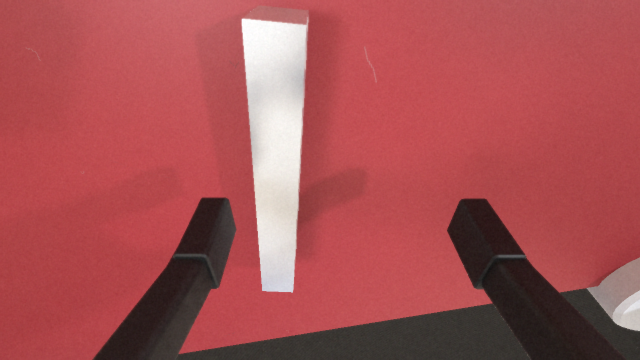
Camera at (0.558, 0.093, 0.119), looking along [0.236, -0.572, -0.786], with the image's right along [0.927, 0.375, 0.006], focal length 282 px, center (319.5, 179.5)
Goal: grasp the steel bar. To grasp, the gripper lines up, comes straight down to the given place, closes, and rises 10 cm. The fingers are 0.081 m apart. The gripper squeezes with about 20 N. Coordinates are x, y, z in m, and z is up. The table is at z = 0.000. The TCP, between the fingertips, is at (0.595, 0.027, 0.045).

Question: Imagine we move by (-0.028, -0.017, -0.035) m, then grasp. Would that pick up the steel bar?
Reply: Yes
